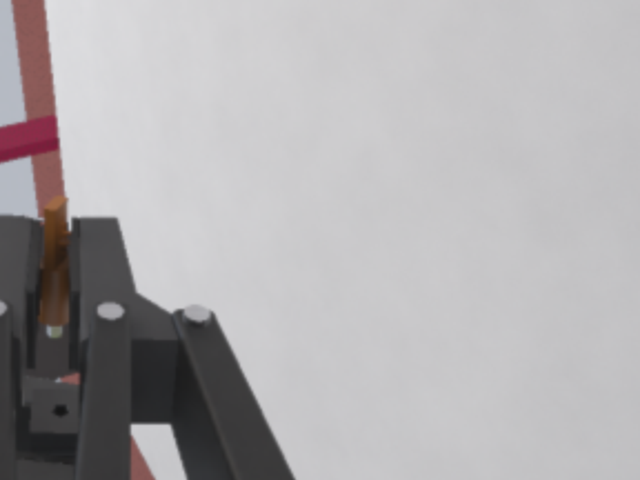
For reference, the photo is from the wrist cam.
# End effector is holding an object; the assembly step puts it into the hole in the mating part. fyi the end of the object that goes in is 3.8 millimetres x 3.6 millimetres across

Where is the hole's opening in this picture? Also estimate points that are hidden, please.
(60, 410)

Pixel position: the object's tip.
(54, 333)

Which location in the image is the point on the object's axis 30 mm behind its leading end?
(55, 217)

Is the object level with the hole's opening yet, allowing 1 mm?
No

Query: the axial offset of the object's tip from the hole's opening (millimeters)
20.7 mm

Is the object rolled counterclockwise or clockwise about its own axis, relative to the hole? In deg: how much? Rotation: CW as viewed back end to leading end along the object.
Can't tell exactly from this view: probably between 58° clockwise and 13° clockwise. A closer look or another angle would help.

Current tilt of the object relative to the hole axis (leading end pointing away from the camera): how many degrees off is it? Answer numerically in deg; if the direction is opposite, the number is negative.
-1

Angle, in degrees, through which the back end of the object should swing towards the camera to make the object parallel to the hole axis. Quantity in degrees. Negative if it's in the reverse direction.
+1
